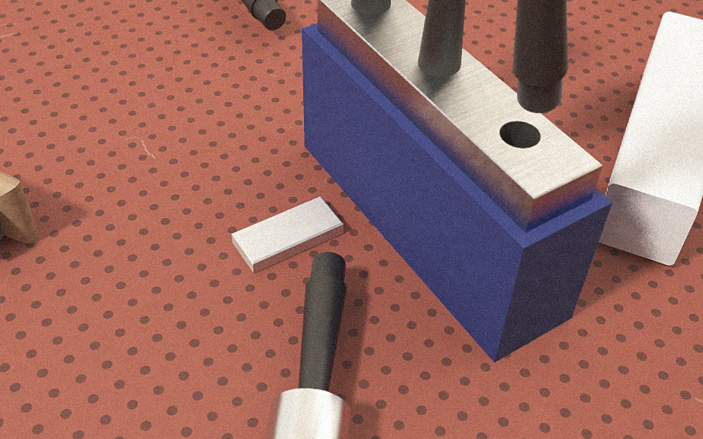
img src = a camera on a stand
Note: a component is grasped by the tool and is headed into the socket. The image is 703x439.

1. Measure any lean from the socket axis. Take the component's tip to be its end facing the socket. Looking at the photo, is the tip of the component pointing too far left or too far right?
It's pointing too far right.
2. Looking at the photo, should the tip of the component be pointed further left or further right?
It should be pointed further left.
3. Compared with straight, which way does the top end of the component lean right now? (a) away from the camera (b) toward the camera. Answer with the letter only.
b
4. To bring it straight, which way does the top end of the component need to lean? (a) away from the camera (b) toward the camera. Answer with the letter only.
a
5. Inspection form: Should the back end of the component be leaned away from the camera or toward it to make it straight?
The back end should be leaned 9° away from the camera.
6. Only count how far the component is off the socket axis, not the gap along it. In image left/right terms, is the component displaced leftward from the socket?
No
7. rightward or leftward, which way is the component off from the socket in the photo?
rightward
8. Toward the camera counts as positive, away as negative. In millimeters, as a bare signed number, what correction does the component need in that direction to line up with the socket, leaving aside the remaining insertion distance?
-10.2
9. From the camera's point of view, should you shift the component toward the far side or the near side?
The far side
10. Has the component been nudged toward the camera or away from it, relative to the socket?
Toward it
